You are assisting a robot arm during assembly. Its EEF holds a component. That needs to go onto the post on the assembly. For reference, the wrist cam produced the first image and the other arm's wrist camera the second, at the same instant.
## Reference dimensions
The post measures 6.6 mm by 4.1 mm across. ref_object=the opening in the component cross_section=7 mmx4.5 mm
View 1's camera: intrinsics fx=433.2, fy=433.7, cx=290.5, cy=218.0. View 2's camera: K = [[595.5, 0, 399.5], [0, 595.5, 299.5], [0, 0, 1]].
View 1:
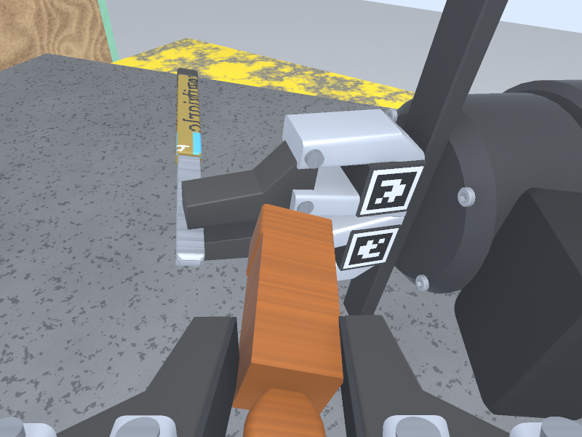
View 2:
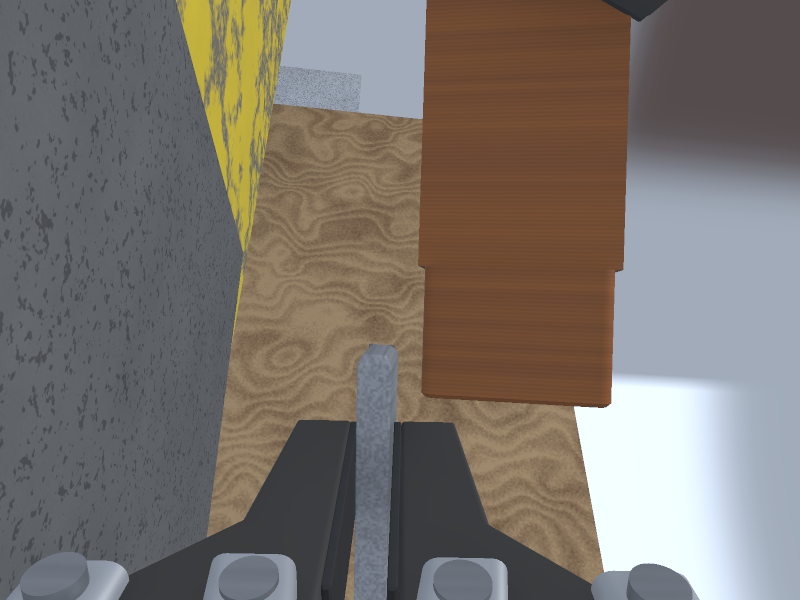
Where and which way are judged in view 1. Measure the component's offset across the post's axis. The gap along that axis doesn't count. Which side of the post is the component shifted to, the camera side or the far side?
The camera side, 8.9 mm.
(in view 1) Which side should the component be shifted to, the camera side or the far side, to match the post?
The far side, 8.9 mm.
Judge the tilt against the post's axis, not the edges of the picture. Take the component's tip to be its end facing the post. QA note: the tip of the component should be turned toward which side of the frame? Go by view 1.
Left
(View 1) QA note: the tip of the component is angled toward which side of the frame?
Right
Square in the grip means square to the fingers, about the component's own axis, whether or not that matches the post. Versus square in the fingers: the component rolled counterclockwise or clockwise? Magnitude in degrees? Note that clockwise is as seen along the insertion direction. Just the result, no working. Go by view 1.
19° clockwise
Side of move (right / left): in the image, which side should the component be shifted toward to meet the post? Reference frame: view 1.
Left
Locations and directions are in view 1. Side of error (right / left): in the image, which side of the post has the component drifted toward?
Right
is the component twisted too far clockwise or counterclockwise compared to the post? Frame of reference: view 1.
clockwise
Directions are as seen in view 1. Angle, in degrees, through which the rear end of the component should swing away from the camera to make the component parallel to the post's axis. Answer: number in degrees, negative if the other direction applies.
2
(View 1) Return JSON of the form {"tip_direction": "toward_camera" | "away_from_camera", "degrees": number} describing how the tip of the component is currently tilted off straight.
{"tip_direction": "away_from_camera", "degrees": 2}
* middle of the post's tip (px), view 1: (190, 263)
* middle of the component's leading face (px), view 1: (289, 232)
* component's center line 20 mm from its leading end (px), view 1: (288, 302)
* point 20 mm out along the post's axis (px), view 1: (191, 334)
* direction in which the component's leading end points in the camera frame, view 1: [0.02, -0.65, 0.76]
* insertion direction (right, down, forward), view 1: [-0.18, -0.66, 0.73]
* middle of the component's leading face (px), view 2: (511, 388)
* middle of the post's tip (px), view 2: (378, 349)
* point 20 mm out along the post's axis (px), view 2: (382, 182)
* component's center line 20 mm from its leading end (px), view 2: (519, 150)
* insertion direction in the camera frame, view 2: [-0.03, 0.98, 0.19]
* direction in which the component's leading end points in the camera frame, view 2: [-0.03, 1.00, -0.01]
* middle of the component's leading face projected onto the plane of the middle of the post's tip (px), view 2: (509, 425)
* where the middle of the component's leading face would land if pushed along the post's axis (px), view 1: (287, 222)
